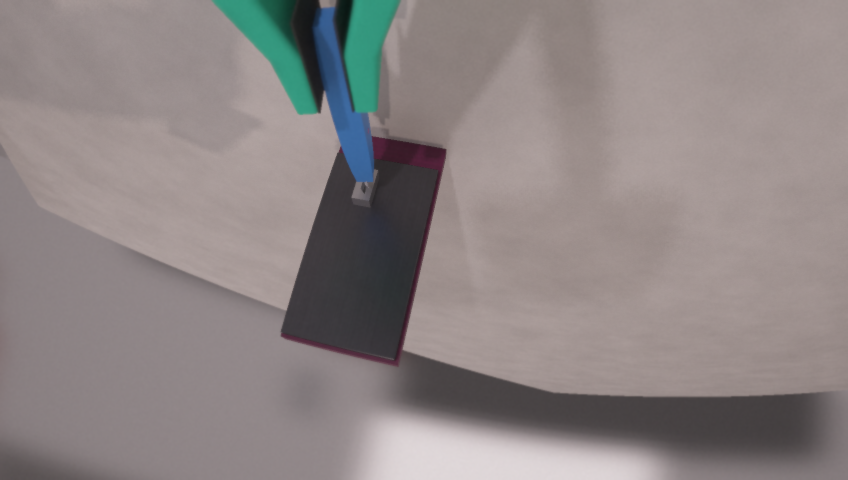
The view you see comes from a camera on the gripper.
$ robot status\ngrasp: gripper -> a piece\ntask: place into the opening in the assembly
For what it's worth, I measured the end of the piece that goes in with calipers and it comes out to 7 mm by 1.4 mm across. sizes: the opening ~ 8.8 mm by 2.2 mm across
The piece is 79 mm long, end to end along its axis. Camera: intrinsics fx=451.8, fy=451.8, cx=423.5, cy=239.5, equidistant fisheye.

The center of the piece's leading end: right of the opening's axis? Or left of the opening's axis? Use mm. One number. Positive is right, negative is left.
1
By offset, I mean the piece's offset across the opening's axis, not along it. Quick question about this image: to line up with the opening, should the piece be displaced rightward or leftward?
It should be displaced leftward.
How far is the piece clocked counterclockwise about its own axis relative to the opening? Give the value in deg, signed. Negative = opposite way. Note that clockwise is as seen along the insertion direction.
12
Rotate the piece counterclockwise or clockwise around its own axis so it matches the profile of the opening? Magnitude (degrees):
Clockwise, 12°
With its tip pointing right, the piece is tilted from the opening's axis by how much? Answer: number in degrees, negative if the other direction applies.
1
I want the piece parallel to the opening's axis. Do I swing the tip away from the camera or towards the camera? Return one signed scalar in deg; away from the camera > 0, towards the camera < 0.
-1
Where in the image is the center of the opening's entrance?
(364, 183)
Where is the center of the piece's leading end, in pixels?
(367, 179)
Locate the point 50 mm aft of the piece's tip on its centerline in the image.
(346, 95)
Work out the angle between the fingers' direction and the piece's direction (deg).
1°
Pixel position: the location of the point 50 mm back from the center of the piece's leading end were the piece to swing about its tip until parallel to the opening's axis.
(348, 93)
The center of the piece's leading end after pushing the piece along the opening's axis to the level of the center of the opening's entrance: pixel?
(368, 184)
